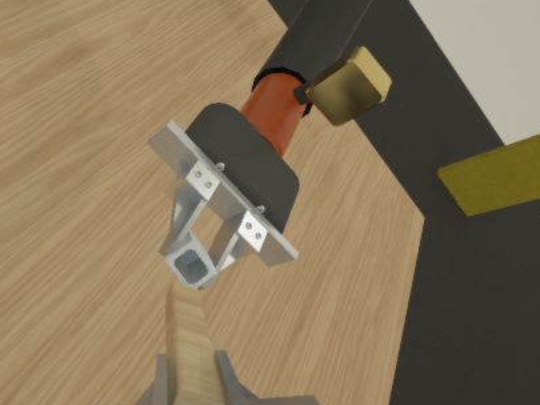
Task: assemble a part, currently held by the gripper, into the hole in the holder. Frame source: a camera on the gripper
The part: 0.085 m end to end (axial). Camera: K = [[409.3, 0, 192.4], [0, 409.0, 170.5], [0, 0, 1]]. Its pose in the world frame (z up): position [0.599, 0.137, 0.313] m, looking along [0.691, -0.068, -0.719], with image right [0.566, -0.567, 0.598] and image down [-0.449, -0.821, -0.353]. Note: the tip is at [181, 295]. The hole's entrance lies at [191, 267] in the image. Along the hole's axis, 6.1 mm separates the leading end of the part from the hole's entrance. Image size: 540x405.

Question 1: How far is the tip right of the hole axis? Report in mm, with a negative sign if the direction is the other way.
-6.7

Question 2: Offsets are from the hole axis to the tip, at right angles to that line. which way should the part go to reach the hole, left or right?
right

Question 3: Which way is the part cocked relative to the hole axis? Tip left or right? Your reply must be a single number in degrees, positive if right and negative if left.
0

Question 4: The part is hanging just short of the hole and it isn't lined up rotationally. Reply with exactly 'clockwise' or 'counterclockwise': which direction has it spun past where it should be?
counterclockwise

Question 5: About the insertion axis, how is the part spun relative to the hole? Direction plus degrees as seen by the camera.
CCW 33°

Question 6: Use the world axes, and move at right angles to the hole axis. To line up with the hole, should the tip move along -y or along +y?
+y

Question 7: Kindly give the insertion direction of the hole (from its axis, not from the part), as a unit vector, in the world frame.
[0.66, 0.00, -0.75]

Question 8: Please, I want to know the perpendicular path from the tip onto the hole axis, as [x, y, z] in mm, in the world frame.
[7.6, 6.2, 6.7]

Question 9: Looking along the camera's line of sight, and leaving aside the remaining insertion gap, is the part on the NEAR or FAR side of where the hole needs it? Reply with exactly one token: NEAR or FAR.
FAR

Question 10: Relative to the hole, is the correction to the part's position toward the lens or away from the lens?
Toward the lens

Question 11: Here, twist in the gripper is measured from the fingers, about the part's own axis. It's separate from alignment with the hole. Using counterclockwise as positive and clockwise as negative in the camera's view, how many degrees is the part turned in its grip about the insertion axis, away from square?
-22°

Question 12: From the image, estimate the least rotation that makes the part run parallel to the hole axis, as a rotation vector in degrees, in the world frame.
[0, 0, 0]

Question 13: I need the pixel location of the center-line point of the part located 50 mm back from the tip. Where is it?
[188, 347]

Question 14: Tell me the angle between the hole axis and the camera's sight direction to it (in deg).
16°

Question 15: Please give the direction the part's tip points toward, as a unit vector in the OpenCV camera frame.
[-0.07, -0.03, 1.00]

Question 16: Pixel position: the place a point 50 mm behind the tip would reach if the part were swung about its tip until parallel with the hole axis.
[188, 347]

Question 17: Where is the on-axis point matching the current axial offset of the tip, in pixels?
[192, 270]

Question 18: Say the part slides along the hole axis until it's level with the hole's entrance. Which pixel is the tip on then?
[180, 290]

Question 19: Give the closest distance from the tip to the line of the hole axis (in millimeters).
11.9 mm
